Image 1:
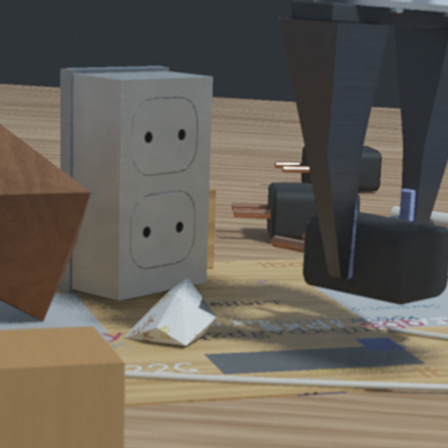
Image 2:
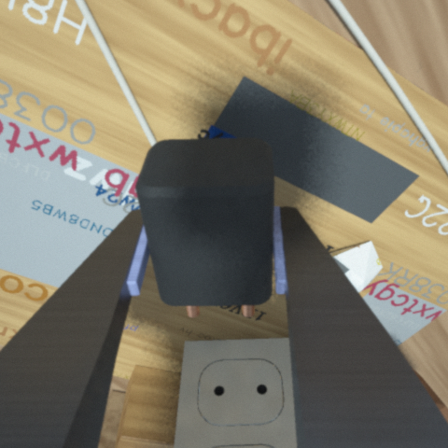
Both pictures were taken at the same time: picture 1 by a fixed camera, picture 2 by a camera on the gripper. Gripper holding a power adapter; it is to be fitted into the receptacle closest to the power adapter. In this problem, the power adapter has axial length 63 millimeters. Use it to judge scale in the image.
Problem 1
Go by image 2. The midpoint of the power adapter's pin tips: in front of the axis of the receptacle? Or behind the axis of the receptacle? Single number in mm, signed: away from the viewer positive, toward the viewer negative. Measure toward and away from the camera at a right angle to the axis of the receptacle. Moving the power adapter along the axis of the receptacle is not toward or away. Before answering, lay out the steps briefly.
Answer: Image 2: tip at (221, 313), receptacle at (240, 390)
Image 1: tip at (289, 239), receptacle at (163, 229)
Let g be the gap along the axis, d the offset away from image 2's camera, and s the offset to the right in image 2
s ≈ -5.3 mm
In image 2 it looks 24.7 mm out along the axis: 0.47 g + 0.88 d + 0.02 s = 24.7
In image 1 it looks 47.6 mm out along the axis: 0.74 g + 0.21 d - 0.64 s = 47.6
Solving: g = 61.0 mm, d = -4.4 mm
Answer: -4.4
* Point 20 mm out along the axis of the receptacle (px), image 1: (200, 237)
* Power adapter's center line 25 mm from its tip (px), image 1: (342, 249)
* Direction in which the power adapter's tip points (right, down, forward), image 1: [-0.81, -0.19, 0.56]
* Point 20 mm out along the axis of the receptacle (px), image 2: (239, 365)
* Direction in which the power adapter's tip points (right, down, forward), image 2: [0.03, 0.79, 0.61]
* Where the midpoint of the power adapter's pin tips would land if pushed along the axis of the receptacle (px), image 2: (229, 401)
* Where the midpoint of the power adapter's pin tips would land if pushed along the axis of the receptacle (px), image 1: (172, 216)
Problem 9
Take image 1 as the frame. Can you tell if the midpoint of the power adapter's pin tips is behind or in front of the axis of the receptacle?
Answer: Behind
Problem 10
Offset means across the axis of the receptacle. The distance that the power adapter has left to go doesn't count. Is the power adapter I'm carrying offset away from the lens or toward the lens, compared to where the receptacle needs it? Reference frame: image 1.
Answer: It's offset away from the lens.
